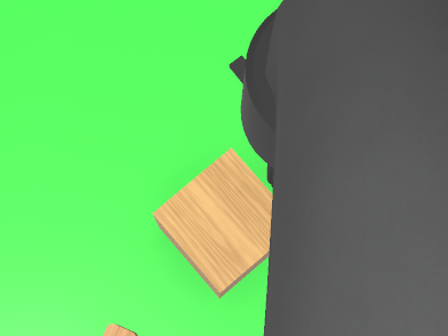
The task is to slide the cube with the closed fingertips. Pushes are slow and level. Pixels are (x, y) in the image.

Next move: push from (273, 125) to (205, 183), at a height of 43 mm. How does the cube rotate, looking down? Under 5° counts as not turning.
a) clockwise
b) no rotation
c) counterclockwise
c
